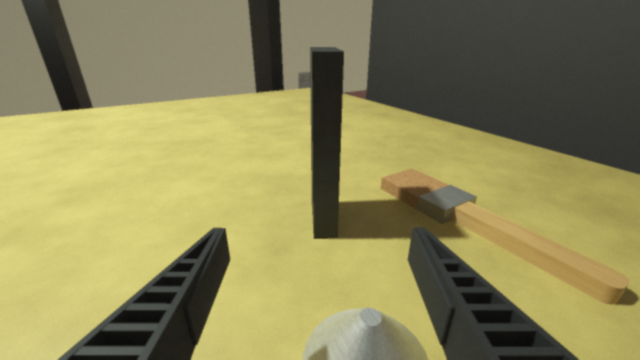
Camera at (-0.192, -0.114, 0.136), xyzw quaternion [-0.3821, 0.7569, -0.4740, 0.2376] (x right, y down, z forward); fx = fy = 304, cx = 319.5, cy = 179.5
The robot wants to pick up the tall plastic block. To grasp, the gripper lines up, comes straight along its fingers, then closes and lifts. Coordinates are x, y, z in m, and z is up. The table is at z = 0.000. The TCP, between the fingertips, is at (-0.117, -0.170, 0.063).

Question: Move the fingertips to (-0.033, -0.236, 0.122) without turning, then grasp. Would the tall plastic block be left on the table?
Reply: No.
